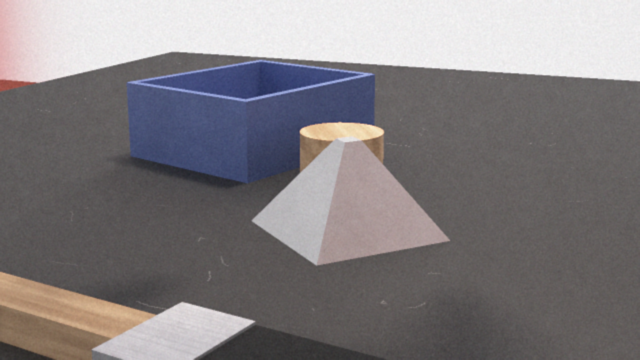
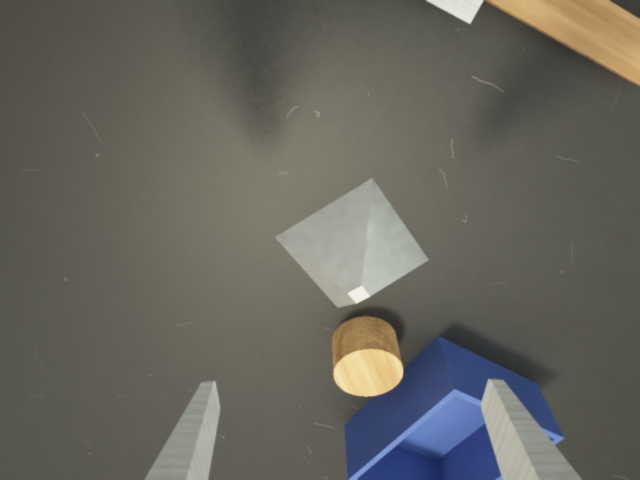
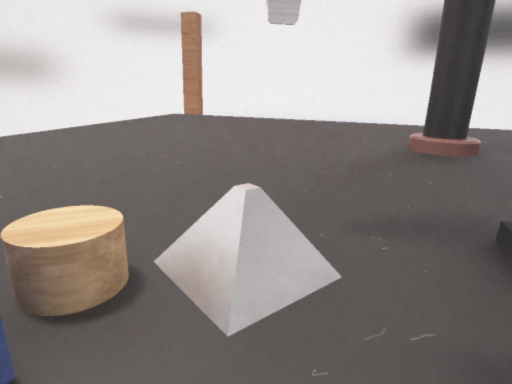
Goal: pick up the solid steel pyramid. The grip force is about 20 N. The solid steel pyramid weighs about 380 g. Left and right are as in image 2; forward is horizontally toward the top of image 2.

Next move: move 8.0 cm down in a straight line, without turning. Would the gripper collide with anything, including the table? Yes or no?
No
